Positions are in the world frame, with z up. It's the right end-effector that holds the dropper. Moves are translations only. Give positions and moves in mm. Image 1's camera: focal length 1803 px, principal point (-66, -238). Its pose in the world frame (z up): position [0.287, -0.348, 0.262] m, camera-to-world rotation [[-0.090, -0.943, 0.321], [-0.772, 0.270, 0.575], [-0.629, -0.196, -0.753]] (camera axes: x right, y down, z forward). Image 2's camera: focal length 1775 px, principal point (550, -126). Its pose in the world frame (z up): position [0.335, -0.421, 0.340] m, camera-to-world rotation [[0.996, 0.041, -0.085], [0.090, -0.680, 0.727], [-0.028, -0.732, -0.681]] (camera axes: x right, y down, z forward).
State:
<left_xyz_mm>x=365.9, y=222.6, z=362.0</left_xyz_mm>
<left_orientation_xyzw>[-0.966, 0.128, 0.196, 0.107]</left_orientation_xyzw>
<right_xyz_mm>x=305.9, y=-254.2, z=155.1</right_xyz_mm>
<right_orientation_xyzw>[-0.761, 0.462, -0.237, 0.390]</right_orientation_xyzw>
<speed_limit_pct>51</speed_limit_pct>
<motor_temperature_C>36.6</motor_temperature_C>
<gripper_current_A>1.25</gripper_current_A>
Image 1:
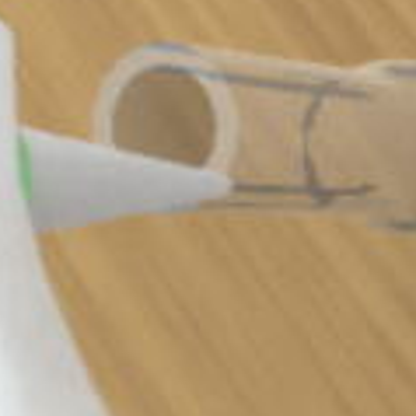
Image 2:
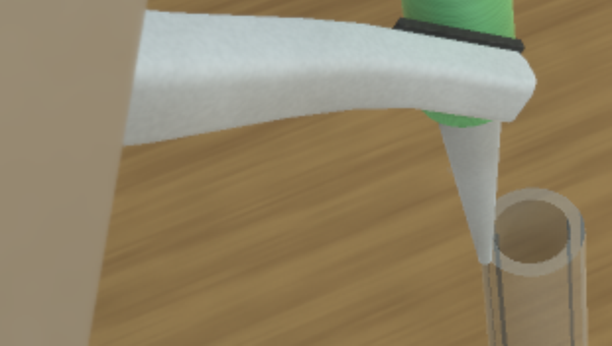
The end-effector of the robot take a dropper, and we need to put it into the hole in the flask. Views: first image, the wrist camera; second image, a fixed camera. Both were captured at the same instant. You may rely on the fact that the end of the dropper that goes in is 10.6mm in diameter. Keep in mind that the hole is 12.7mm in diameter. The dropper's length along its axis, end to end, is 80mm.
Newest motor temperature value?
36.6 C

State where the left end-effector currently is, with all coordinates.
x=365.9, y=222.6, z=362.0
